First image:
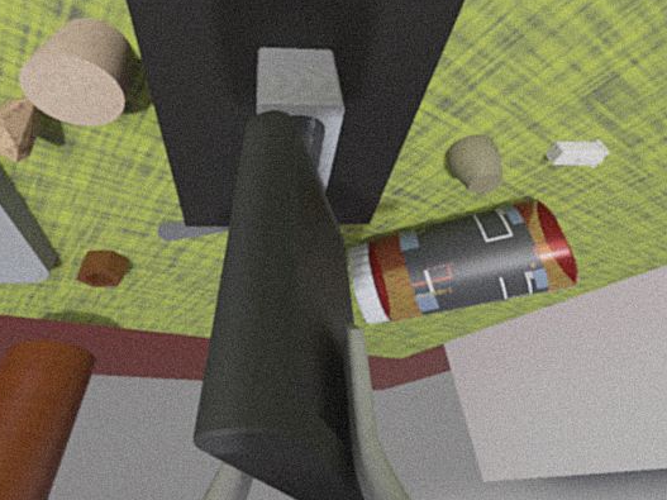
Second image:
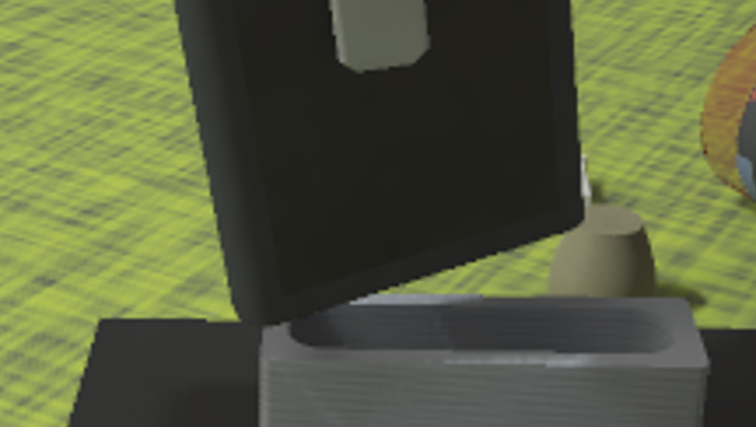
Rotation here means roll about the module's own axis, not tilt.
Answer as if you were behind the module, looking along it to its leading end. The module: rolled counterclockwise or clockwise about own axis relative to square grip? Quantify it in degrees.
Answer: counterclockwise, 17°
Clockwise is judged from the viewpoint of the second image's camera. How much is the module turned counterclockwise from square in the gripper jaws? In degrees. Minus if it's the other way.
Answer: 17
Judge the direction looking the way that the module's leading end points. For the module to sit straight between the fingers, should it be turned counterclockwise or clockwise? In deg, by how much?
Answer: clockwise, 17°
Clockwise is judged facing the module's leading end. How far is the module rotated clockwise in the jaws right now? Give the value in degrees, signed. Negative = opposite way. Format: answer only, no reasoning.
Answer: 17
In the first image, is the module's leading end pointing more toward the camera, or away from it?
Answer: away
